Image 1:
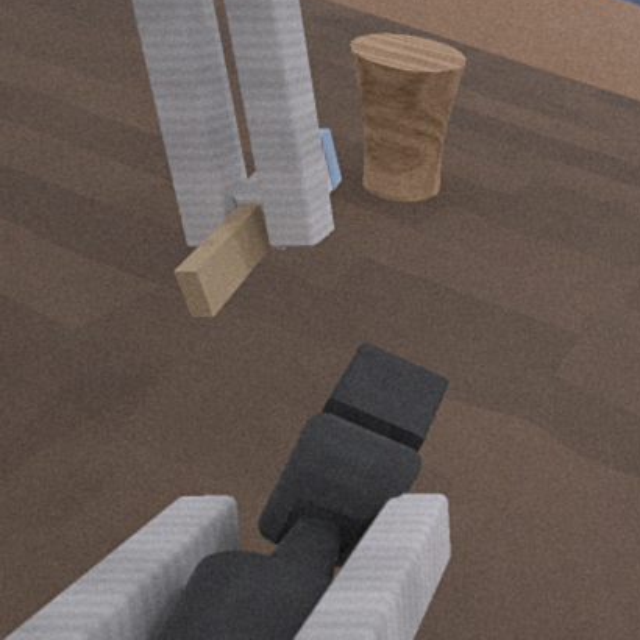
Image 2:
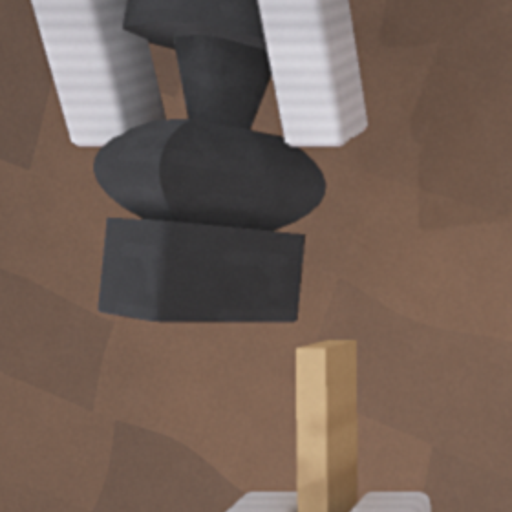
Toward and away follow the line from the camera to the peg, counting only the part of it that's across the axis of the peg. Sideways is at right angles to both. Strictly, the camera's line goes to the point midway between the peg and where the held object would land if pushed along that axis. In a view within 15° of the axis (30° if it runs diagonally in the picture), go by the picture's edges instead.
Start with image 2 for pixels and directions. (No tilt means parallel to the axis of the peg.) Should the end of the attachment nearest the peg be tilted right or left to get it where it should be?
right

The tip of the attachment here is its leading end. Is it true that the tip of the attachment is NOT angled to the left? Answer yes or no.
no

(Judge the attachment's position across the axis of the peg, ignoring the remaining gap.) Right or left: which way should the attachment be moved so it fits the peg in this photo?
right

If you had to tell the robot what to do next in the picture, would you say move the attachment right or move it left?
I'd say move it right.

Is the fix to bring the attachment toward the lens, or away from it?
Toward the lens, 24.5 mm.

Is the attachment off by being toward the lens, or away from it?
Away from the lens, 24.5 mm.

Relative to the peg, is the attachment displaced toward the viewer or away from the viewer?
Away from the viewer
